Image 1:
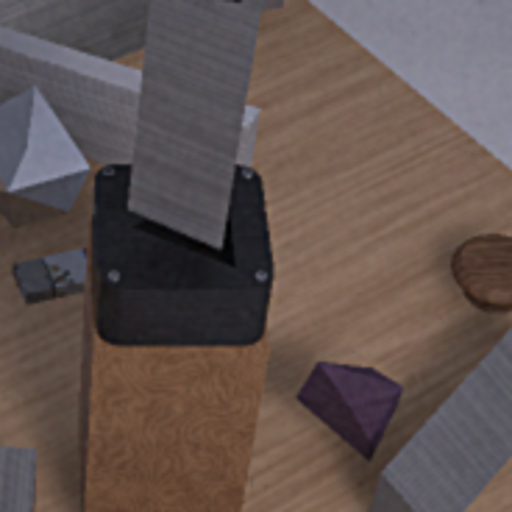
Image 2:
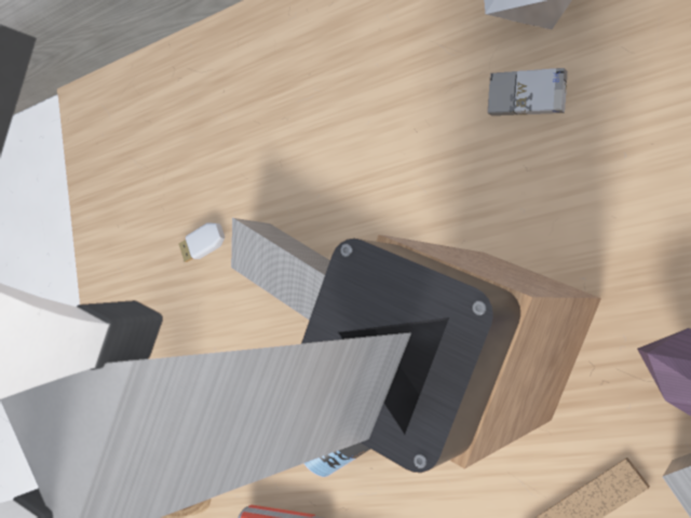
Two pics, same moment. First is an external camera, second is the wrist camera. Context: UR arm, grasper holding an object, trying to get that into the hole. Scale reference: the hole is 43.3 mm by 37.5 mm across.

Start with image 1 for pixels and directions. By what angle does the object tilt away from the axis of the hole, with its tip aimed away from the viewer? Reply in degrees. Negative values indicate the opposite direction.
-1
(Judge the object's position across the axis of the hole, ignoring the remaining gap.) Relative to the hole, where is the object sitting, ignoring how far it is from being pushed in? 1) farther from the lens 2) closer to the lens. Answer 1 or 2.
2
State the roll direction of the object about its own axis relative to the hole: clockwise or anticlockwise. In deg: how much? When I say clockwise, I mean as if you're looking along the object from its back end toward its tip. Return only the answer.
Clockwise, 1 degree
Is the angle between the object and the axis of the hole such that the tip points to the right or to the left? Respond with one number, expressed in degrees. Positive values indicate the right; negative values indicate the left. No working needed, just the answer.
-1
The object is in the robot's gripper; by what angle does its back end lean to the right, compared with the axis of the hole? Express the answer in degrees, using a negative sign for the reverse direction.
1
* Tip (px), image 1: [188, 211]
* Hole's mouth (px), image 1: [197, 226]
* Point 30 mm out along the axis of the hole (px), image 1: [204, 166]
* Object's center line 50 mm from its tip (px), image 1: [203, 103]
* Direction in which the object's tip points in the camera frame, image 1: [-0.05, 0.64, 0.77]
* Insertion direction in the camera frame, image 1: [-0.03, 0.63, 0.78]
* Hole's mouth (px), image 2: [395, 361]
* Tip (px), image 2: [361, 371]
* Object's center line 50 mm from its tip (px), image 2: [278, 387]
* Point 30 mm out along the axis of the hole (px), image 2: [352, 368]
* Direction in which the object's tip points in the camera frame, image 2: [0.47, 0.05, 0.88]
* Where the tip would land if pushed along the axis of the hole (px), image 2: [378, 368]
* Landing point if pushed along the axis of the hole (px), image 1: [185, 235]
